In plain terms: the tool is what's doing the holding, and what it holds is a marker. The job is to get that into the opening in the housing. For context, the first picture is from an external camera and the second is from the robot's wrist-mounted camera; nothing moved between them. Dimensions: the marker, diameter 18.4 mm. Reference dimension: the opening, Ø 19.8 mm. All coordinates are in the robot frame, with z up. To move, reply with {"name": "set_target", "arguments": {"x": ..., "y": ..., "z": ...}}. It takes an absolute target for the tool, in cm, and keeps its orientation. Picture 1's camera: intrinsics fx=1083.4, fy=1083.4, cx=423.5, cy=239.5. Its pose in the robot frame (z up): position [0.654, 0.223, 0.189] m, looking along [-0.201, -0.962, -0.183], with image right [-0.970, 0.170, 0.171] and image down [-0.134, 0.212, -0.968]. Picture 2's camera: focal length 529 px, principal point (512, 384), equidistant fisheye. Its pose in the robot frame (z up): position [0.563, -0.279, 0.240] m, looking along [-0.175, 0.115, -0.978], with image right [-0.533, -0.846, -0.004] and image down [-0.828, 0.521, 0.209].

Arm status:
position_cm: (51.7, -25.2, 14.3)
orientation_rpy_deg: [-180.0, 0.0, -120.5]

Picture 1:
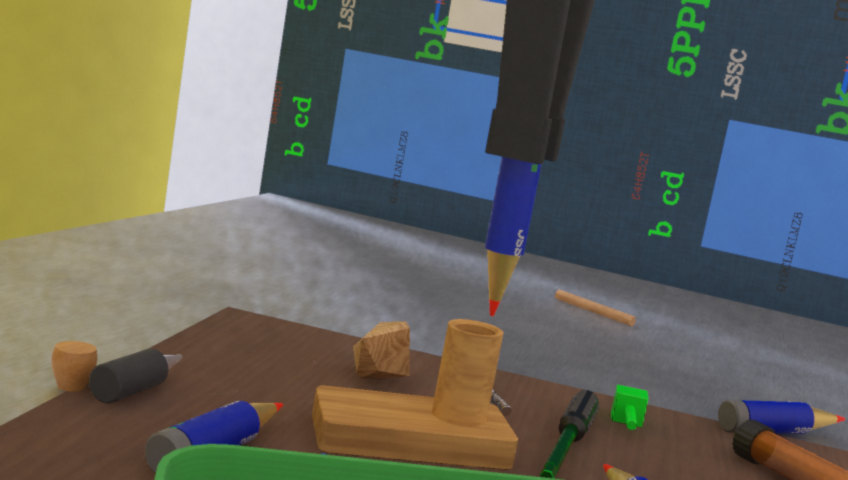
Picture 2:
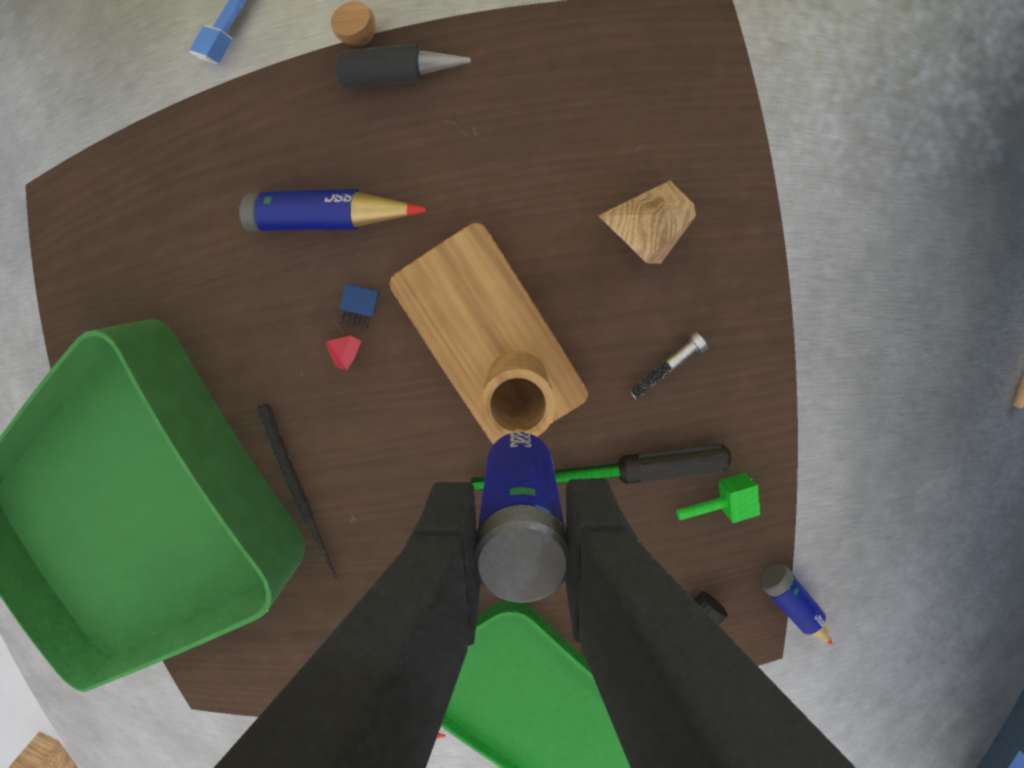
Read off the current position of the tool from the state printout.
(51.7, -25.2, 14.3)
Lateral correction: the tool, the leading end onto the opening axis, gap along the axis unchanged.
{"name": "set_target", "arguments": {"x": 52.3, "y": -25.5, "z": 14.3}}
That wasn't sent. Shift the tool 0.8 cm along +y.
{"name": "set_target", "arguments": {"x": 51.7, "y": -24.4, "z": 14.3}}
